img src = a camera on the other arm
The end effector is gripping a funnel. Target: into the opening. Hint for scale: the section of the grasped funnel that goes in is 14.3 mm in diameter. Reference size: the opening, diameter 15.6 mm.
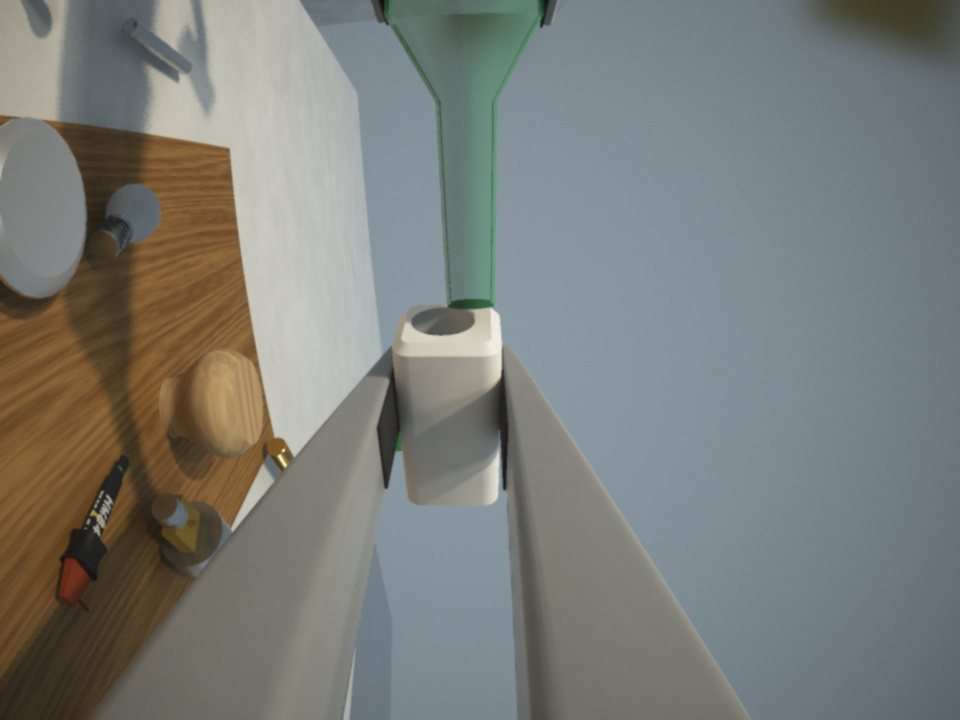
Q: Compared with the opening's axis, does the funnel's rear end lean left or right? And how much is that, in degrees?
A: left, 1 degree
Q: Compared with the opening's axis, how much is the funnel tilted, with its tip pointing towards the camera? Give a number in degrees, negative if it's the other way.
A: 15
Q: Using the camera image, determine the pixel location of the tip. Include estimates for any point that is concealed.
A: (471, 305)
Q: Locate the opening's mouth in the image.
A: (442, 320)
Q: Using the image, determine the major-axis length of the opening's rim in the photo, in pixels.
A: 64 px
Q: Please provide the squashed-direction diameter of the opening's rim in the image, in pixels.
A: 28 px
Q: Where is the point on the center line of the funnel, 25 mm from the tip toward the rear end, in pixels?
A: (468, 200)
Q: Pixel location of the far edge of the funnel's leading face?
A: (470, 301)
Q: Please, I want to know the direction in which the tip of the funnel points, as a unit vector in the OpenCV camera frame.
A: [0.02, 0.96, 0.26]
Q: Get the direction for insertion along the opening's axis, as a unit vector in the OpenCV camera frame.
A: [0.00, 0.86, 0.50]
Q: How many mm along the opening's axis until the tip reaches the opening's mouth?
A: 3.7 mm
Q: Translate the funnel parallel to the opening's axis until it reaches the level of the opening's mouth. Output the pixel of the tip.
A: (471, 319)
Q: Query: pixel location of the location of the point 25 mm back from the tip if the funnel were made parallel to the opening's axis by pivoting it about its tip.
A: (470, 203)
